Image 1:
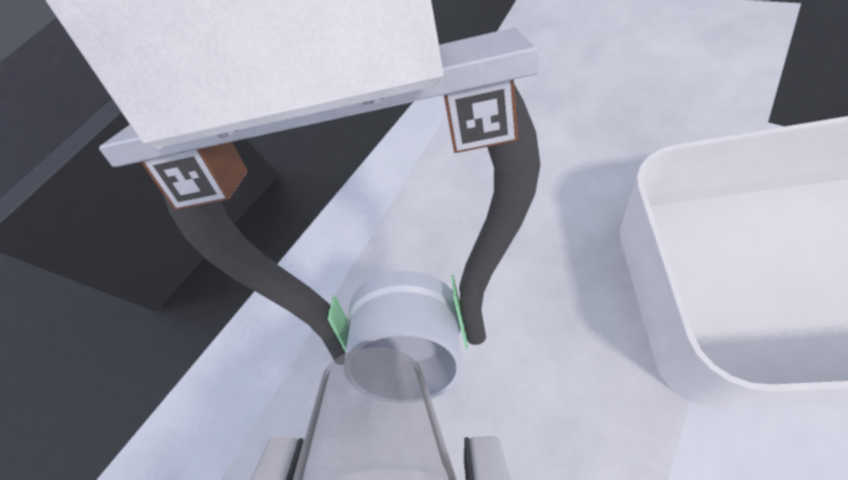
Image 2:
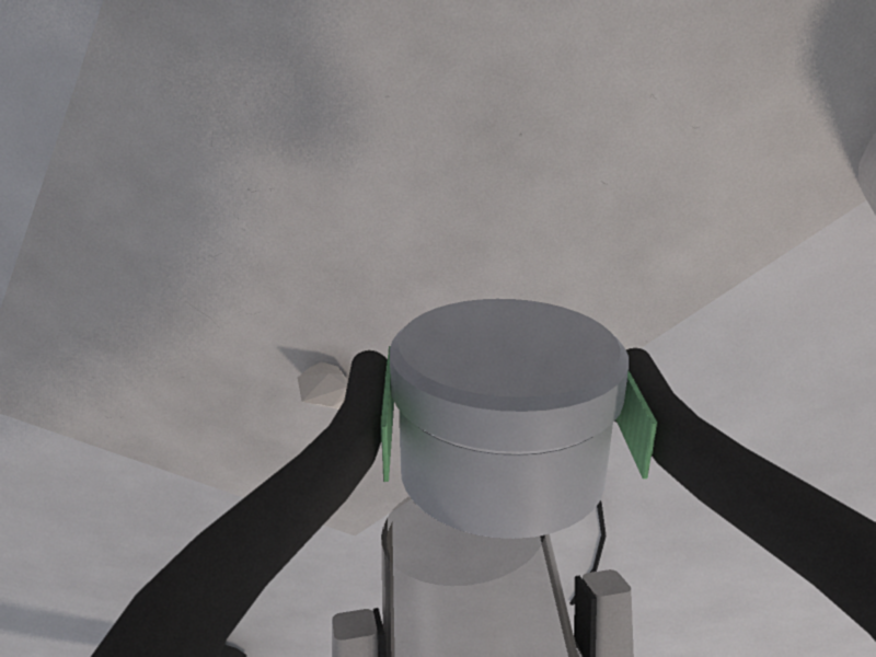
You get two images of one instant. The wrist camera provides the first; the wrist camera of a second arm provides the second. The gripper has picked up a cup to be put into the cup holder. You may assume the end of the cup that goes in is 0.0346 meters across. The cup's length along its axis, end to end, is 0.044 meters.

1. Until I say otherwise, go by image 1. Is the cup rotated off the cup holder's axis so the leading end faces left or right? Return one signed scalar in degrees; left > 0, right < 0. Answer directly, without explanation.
5
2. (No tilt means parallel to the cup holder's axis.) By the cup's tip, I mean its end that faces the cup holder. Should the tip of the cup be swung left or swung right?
It should be swung right.
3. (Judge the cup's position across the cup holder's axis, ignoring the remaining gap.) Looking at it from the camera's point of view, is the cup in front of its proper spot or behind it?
front
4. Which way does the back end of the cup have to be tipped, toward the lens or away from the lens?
Away from the lens
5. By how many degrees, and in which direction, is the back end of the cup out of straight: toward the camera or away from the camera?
5°, toward the camera
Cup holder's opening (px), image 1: (403, 370)
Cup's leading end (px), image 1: (372, 383)
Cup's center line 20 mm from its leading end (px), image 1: (373, 439)
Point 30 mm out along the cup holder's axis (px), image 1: (401, 454)
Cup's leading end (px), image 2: (463, 526)
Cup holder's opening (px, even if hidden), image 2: (501, 467)
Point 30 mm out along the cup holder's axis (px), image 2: (496, 573)
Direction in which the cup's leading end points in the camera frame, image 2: [-0.12, -0.92, -0.37]
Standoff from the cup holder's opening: 9.0 mm
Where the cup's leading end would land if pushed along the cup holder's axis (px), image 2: (463, 491)
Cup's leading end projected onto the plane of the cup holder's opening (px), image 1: (374, 360)
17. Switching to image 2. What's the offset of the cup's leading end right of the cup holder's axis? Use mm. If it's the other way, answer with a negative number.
-7.8
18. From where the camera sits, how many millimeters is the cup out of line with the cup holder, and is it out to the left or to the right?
7.8 mm, to the left
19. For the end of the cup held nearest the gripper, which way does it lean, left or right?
right
